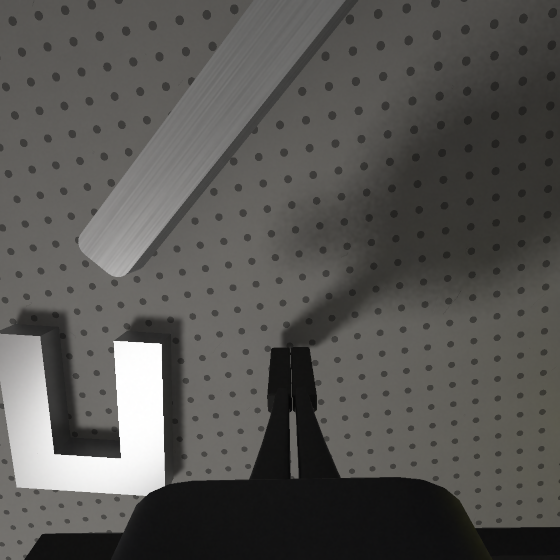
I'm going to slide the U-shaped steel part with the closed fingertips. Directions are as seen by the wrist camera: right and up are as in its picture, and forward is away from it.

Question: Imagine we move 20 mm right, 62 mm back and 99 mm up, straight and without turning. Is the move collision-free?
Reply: Yes

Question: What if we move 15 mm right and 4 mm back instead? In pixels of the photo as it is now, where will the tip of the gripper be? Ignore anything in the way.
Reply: (323, 356)

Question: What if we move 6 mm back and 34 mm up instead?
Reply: (290, 283)
